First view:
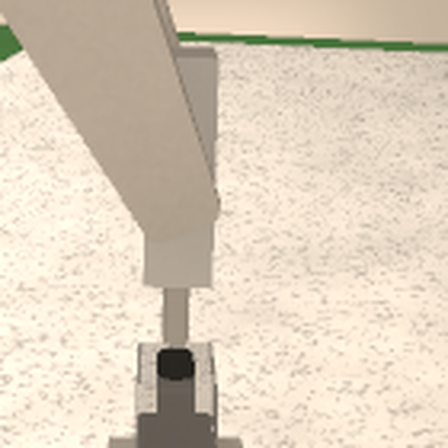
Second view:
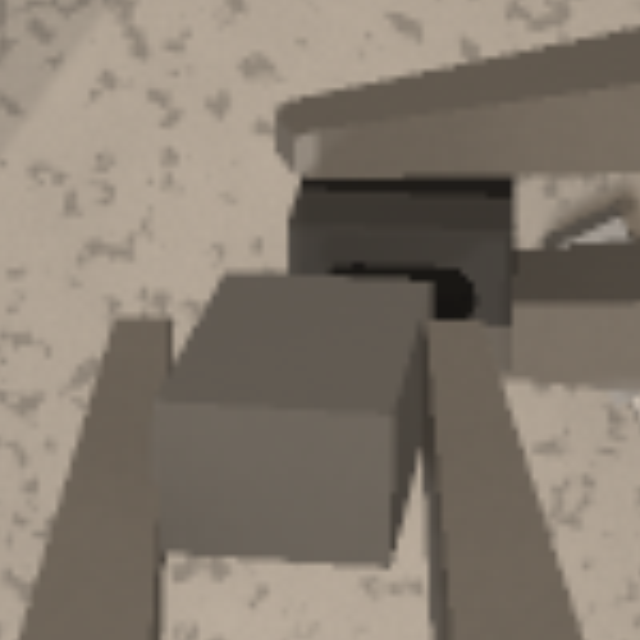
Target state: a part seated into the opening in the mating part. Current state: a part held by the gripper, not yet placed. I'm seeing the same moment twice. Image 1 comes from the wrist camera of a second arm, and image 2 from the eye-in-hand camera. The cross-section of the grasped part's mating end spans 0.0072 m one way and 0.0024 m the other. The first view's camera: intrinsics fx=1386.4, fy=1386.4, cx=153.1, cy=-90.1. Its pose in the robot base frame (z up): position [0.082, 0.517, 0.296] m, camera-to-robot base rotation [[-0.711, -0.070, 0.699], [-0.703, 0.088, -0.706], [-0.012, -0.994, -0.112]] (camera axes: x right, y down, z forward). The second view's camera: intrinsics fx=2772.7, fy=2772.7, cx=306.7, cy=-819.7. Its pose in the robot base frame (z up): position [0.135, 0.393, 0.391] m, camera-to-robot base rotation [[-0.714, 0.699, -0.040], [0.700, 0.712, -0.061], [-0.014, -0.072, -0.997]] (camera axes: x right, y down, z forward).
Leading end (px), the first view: (174, 334)
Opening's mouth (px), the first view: (175, 363)
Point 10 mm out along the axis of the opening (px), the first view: (176, 255)
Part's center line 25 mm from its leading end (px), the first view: (182, 67)
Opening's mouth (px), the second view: (398, 298)
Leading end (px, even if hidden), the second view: (340, 307)
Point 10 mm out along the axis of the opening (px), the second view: (387, 362)
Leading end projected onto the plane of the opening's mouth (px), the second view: (342, 297)
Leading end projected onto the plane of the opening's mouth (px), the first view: (174, 351)

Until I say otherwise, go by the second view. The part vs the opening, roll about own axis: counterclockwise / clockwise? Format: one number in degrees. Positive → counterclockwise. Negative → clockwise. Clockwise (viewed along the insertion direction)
0.1

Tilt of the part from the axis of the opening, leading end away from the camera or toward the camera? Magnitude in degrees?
Away, 1.2°

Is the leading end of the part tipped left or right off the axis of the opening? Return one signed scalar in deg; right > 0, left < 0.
2.7

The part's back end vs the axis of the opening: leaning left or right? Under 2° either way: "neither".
Left
